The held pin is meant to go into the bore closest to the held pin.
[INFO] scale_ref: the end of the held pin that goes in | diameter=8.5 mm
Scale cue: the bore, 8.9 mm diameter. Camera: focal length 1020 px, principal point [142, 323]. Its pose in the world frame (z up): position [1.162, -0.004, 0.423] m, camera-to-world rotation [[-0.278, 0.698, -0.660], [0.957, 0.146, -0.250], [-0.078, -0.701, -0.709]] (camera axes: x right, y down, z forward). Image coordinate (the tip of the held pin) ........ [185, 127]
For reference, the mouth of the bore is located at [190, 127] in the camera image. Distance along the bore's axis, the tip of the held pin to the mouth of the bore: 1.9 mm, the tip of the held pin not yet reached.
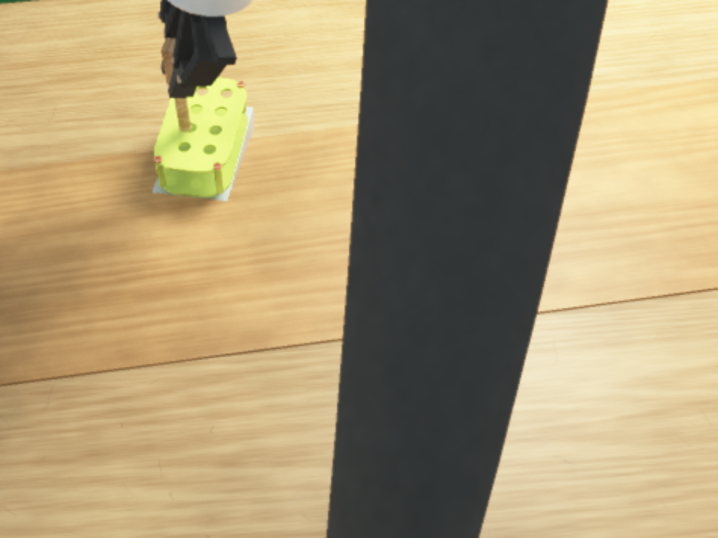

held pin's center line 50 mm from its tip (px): [176, 75]
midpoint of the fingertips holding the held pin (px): [177, 82]
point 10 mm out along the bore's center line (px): [188, 117]
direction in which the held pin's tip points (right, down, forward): [0.14, 0.48, 0.87]
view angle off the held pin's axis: 40°
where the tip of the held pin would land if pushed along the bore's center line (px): [185, 129]
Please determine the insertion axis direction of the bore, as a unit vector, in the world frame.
[-0.21, 0.00, -0.98]
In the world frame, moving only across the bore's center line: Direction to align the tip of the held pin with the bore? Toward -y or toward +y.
+y
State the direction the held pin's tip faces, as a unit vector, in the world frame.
[-0.28, -0.01, -0.96]
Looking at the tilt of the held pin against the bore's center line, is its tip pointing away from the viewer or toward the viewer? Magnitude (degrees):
away, 4°
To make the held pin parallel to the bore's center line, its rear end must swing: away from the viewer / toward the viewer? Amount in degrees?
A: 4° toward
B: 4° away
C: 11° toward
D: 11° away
B
